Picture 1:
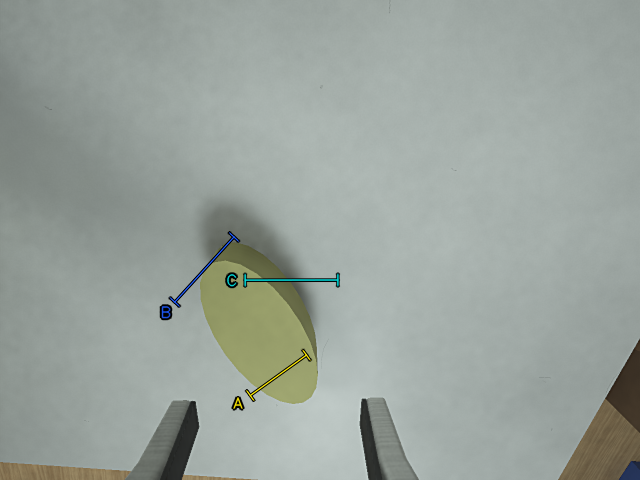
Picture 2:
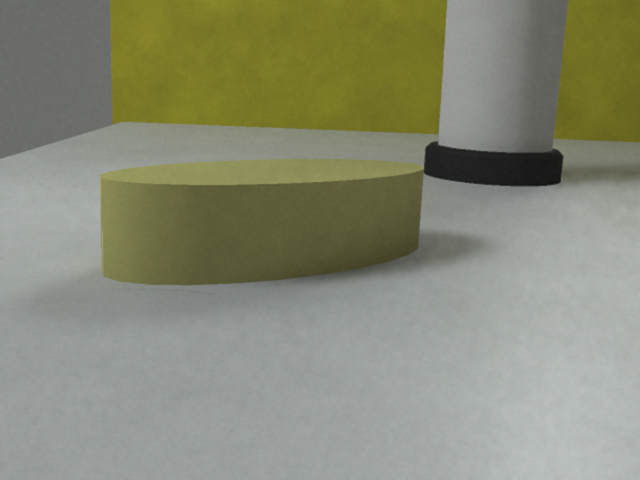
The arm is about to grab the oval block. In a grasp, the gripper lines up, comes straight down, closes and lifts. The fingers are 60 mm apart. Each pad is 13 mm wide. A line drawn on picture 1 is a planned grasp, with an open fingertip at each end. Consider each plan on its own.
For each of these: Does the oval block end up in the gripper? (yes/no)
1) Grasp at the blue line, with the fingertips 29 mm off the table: no
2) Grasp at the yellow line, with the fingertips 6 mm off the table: no
